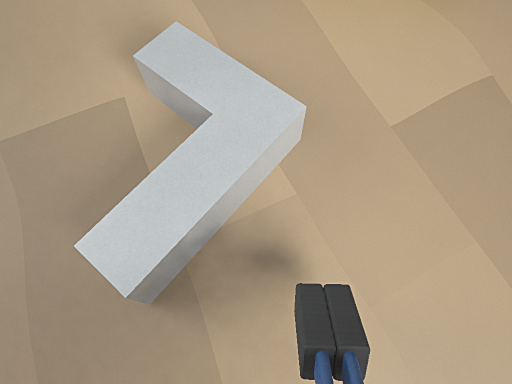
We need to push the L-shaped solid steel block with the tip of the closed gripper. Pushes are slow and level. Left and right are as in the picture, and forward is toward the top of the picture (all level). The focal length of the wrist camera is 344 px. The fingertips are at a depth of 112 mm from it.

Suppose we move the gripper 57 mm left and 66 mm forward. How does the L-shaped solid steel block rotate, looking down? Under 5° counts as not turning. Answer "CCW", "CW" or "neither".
CW

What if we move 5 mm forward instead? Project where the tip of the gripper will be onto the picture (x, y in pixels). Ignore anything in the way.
(320, 284)

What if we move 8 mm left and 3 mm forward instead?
(295, 290)

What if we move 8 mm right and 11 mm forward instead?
(343, 264)
